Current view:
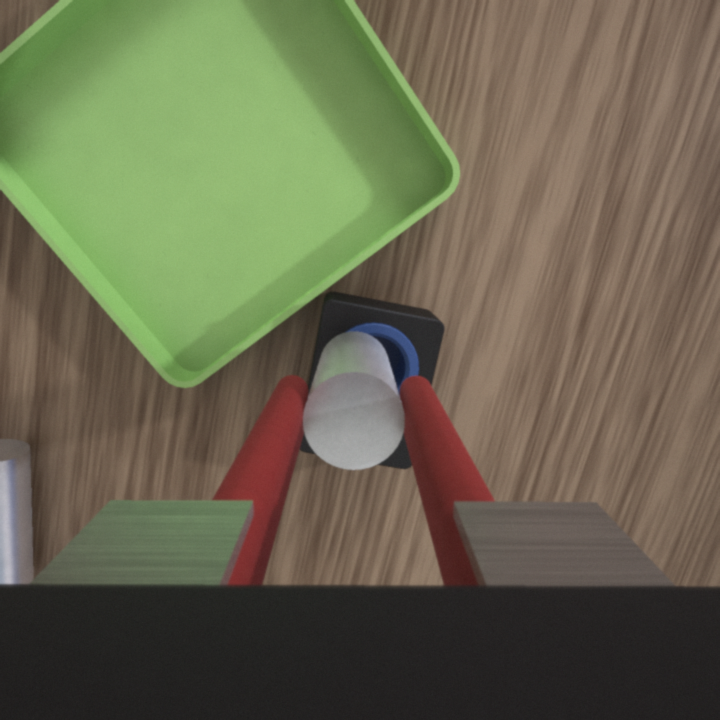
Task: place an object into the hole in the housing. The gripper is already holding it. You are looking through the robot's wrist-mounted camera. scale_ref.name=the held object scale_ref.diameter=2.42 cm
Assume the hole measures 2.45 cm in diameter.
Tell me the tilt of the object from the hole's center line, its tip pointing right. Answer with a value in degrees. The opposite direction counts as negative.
+1.4
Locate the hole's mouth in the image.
[373, 369]
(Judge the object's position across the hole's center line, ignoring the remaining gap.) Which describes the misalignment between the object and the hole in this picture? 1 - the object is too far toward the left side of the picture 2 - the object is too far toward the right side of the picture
1
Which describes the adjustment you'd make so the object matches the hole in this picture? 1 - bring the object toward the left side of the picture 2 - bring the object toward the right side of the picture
2
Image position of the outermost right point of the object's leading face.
[388, 365]
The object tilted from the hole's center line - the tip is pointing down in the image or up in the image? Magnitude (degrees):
2.1° down
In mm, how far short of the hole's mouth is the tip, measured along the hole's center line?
Hard to tell from nearly end-on: probably 5 to 26 mm. A side view would help.
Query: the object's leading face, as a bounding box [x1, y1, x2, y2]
[319, 331, 388, 398]
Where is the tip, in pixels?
[354, 365]
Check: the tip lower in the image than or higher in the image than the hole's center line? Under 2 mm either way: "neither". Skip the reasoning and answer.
higher
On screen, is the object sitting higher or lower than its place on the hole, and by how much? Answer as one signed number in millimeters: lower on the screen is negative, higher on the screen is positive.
+4 mm
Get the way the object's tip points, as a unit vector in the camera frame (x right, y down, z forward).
[0.00, -0.19, 0.98]
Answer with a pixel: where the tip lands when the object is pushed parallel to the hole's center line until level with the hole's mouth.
[353, 358]
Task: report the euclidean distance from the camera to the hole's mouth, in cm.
20.6 cm
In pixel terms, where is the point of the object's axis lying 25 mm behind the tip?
[354, 382]
